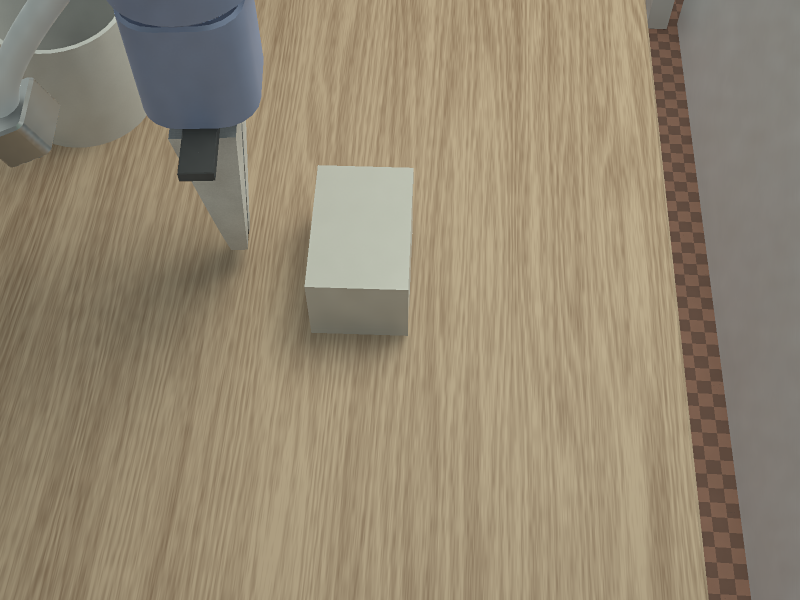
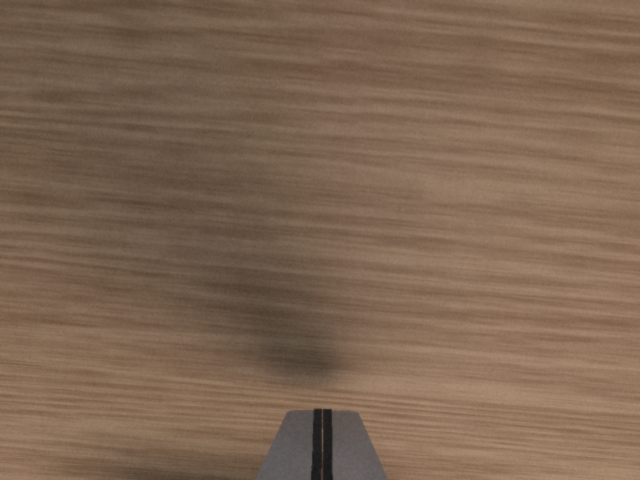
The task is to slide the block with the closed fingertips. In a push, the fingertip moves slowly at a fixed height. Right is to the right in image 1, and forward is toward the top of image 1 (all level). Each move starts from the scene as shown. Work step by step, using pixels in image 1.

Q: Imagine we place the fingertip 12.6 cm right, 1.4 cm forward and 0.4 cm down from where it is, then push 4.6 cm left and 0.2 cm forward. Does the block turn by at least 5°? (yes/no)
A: Center of mass: (362, 249)
Path: (452, 223) to (375, 221)
Looking along the push, its line passes 3.2 cm right of the center of mass.
Pushing on the right turns it counterclockwise.
Answer: yes

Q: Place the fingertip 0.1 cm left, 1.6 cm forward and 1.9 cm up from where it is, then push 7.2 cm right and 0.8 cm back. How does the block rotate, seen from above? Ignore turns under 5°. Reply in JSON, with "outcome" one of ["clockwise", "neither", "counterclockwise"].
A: Center of mass: (362, 249)
Path: (237, 198) to (359, 208)
Looking along the push, its line passes 2.4 cm left of the center of mass.
Pushing on the left turns it clockwise.
Answer: {"outcome": "clockwise"}

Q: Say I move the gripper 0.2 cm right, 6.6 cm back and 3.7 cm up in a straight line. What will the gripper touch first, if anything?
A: Path of the gripper's tip: (240, 239) to (224, 297)
Height above the table: 1.3 cm to 5.0 cm
Nothing is in the way.
Answer: Nothing
